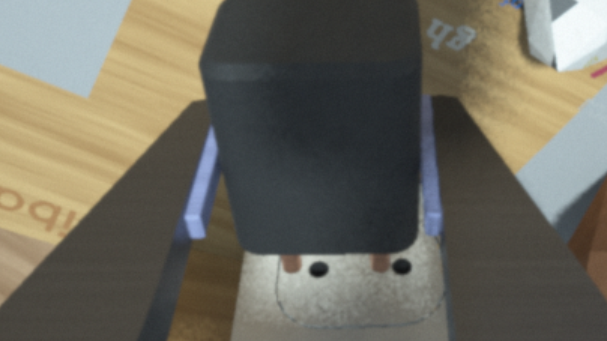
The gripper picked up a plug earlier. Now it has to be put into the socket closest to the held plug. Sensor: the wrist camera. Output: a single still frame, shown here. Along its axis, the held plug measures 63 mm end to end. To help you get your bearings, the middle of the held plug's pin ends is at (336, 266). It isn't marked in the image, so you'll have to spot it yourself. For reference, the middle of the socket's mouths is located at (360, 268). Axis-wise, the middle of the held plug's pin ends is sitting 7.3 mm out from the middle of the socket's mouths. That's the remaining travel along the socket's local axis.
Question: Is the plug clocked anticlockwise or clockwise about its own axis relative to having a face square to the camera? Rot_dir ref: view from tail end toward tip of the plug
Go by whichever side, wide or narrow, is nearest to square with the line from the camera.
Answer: clockwise
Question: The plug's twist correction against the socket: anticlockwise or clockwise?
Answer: The twist correction is anticlockwise.
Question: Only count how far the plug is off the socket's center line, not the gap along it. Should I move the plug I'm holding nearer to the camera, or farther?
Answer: I should move it farther.
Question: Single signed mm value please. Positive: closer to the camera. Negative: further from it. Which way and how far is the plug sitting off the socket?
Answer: 4.6
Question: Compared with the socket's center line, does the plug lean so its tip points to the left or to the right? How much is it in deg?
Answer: 0°
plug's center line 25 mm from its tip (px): (328, 185)
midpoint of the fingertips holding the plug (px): (325, 105)
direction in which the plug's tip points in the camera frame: [0.03, 0.79, 0.61]
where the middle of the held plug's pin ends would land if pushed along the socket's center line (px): (338, 287)
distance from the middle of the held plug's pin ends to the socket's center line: 7.0 mm
